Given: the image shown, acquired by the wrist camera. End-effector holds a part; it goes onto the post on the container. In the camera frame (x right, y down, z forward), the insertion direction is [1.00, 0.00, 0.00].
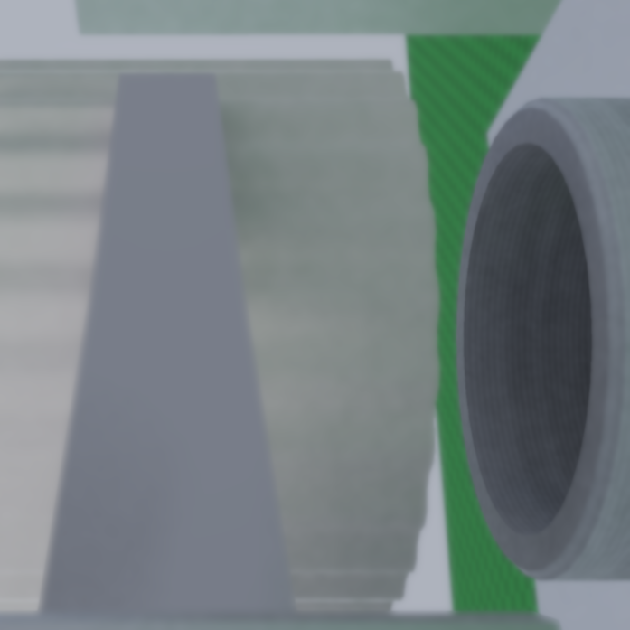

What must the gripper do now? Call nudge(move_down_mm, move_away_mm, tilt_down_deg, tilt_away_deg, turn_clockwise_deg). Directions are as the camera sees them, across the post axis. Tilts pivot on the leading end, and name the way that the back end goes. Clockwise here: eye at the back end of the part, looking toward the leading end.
nudge(0.3, -0.1, 0, 0, 0)
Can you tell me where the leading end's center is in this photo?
(371, 336)
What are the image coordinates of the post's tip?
(516, 339)
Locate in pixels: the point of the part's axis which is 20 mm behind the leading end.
(146, 336)
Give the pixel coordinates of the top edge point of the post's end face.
(516, 113)
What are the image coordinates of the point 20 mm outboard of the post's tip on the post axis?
(290, 339)
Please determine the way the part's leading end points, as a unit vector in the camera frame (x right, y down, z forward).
[1.00, 0.00, 0.00]
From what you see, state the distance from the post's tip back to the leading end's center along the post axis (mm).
12.8 mm
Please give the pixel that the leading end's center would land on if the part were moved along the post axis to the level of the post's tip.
(516, 335)
